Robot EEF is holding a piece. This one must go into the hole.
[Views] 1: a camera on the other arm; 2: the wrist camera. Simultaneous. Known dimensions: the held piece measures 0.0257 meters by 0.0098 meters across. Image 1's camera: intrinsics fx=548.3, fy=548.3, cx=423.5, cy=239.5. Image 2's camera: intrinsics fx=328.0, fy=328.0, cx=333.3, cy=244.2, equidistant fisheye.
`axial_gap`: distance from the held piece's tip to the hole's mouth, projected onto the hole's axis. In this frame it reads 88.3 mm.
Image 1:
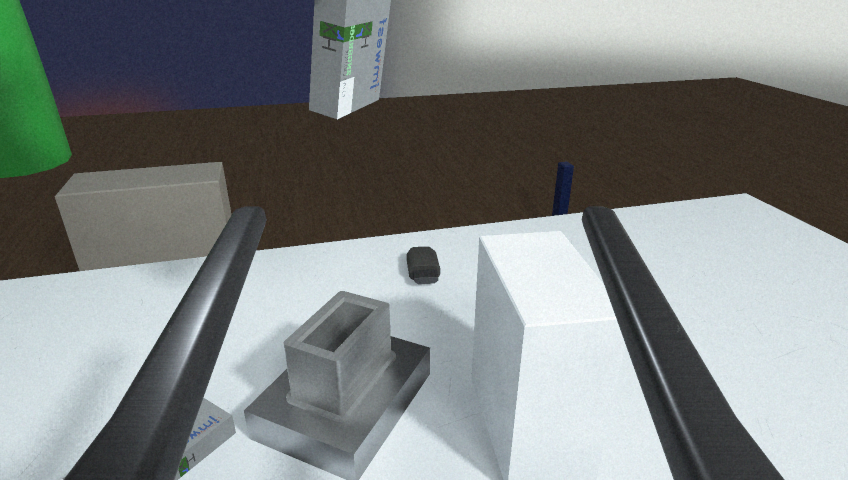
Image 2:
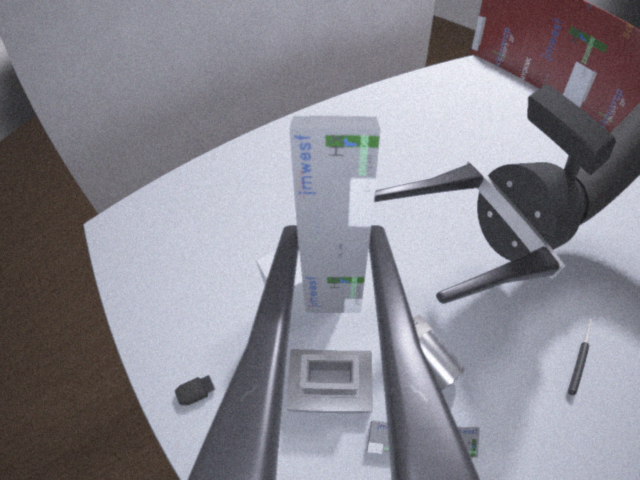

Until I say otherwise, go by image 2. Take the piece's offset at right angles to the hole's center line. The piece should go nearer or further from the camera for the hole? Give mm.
Nearer, 11.0 mm.
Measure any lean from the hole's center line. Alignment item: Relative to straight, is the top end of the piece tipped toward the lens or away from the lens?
The top end is tipped 10° away from the lens.
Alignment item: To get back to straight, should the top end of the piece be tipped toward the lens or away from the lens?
The top end should be tipped 10° toward the lens.
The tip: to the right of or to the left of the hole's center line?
Right
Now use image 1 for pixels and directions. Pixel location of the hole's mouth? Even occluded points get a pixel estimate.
(339, 322)
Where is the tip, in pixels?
(345, 104)
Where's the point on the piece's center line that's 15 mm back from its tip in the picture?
(350, 56)
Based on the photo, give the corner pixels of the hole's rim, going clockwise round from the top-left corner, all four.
(301, 339), (344, 298), (374, 307), (333, 349)
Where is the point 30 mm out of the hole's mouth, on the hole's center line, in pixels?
(333, 256)
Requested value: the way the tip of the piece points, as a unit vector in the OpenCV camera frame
[-0.16, 0.84, 0.52]
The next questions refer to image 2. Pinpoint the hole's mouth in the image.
(329, 371)
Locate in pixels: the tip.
(333, 304)
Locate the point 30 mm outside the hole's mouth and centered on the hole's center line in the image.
(329, 360)
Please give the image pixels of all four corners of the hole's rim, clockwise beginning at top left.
(308, 361), (351, 362), (351, 381), (307, 380)
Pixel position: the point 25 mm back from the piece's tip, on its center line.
(333, 269)
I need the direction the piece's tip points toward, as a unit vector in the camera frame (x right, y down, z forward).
[-0.01, 0.72, 0.69]
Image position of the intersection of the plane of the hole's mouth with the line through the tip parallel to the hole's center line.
(333, 356)
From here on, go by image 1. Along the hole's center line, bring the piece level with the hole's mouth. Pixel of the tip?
(360, 333)
